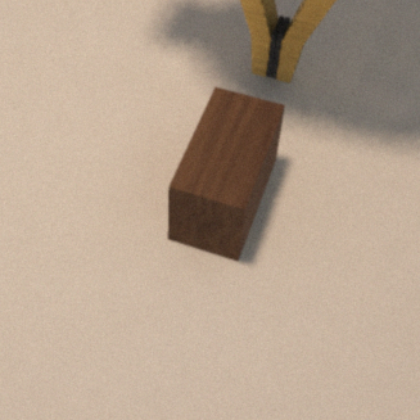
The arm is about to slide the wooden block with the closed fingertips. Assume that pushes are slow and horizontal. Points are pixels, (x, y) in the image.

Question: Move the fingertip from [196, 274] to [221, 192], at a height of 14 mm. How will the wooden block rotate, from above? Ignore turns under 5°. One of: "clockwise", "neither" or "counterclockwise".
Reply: neither
